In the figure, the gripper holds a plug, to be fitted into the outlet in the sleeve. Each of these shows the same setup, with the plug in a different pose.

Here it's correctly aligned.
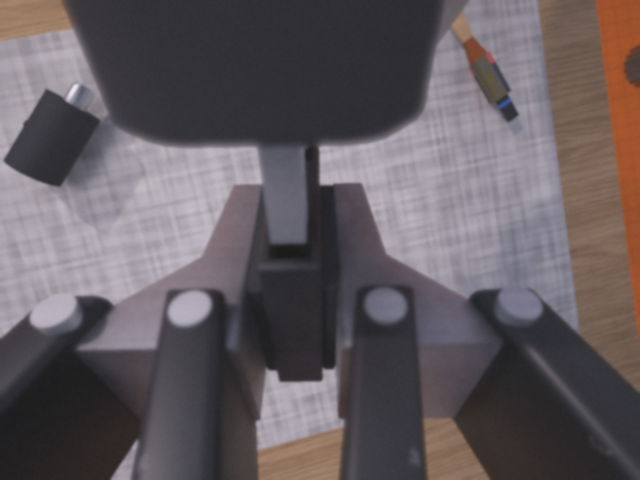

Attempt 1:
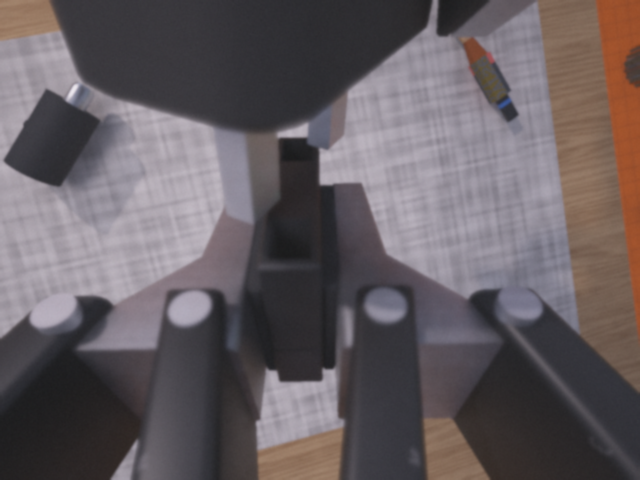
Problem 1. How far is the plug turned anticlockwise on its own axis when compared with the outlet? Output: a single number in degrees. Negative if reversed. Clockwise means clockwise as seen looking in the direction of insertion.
-26
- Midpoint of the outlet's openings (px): (294, 187)
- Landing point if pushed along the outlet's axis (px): (295, 175)

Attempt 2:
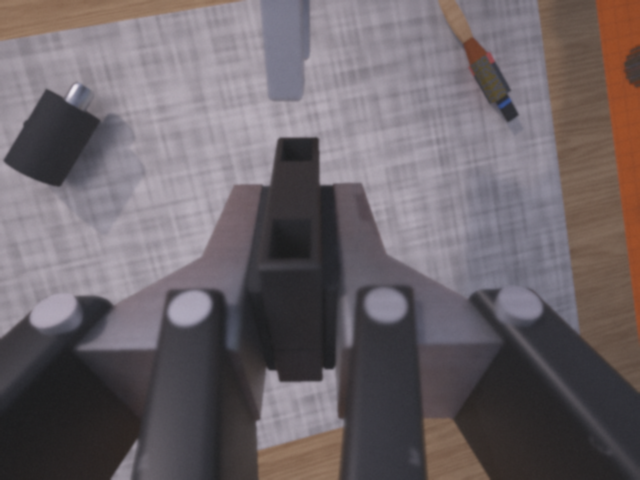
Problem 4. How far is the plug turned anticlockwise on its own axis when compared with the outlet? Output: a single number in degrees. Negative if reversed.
-1
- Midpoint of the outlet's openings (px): (294, 187)
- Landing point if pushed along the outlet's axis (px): (298, 145)

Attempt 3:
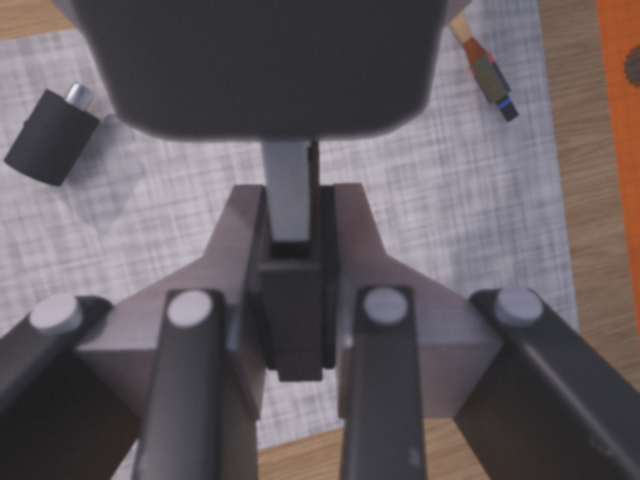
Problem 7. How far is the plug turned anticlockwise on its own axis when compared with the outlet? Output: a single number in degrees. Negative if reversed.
0
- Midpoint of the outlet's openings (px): (294, 187)
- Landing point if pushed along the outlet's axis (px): (296, 186)

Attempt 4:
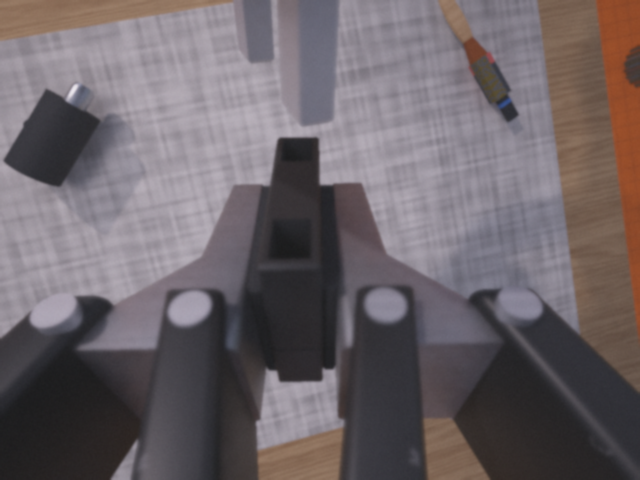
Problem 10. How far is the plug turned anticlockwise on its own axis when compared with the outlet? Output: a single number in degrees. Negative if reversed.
+22
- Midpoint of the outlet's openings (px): (294, 187)
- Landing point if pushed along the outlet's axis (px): (285, 163)

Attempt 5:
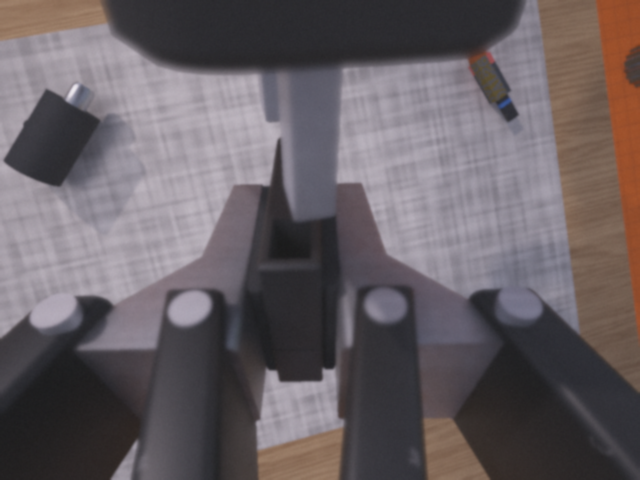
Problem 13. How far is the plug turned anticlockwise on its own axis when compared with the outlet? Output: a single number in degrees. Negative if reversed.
+13
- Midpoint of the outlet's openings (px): (294, 187)
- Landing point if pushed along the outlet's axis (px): (293, 201)

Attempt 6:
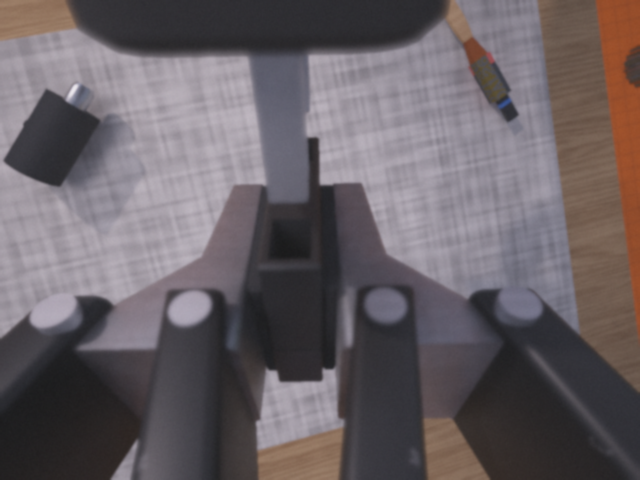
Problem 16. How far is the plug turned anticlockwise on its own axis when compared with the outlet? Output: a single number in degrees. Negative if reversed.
0
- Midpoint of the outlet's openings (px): (294, 187)
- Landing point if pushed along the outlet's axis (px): (297, 187)

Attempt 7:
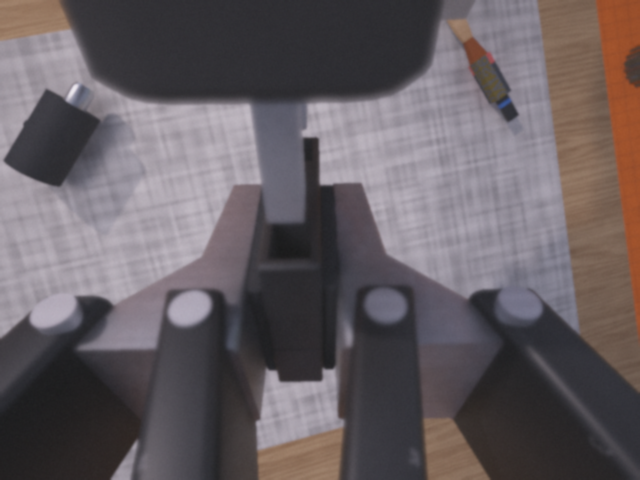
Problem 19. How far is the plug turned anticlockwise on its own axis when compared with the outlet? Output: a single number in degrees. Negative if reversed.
0
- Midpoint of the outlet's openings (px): (294, 187)
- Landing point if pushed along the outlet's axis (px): (294, 187)
